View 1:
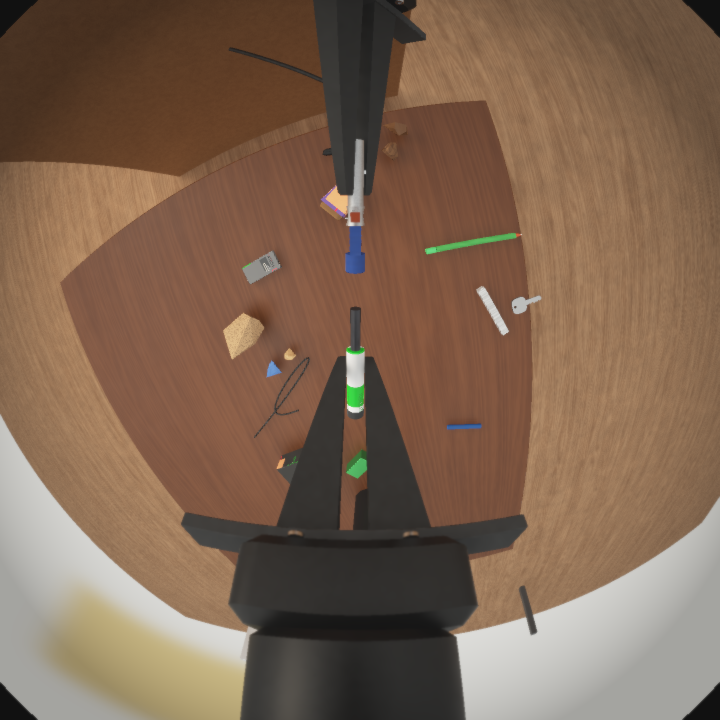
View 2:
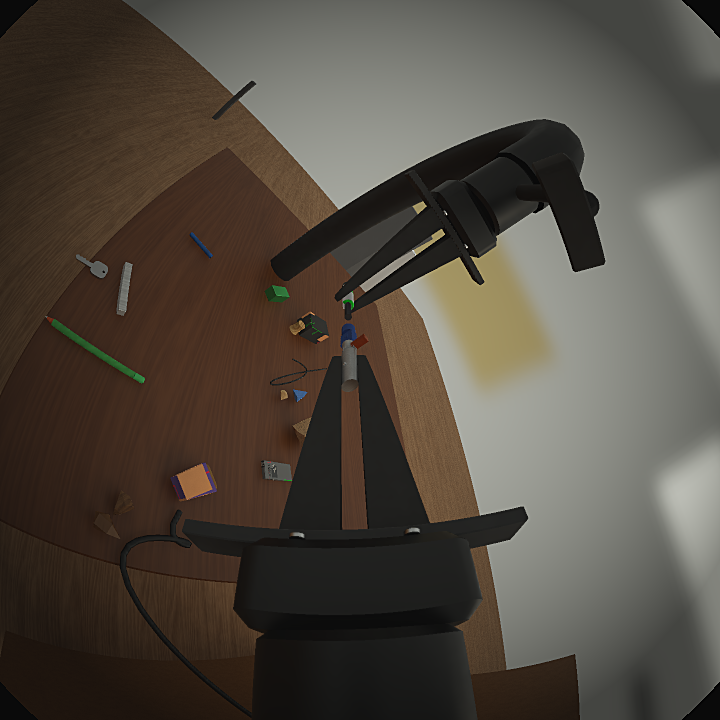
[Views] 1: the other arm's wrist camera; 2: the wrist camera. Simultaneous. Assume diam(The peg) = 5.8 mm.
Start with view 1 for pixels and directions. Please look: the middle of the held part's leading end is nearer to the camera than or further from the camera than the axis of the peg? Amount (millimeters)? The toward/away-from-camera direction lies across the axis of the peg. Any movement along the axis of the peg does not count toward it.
0 mm
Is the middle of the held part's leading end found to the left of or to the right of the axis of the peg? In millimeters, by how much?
0 mm
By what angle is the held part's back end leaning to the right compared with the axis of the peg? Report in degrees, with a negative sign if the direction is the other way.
0
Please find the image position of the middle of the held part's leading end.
[355, 271]
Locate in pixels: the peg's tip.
[355, 308]
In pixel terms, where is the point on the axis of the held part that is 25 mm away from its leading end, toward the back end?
[355, 223]
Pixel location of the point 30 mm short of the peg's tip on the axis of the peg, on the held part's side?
[355, 254]
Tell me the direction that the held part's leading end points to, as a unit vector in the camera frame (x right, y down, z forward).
[-0.01, 0.86, 0.52]
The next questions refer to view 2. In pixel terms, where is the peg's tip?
[348, 317]
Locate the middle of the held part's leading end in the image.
[348, 329]
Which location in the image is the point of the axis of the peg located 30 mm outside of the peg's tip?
[348, 334]
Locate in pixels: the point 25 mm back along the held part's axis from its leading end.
[348, 346]
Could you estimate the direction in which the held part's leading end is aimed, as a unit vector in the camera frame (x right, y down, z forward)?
[-0.04, -0.54, 0.84]
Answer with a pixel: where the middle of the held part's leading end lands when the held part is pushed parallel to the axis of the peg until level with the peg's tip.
[348, 317]
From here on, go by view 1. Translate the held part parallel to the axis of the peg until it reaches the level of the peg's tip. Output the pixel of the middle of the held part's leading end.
[355, 308]
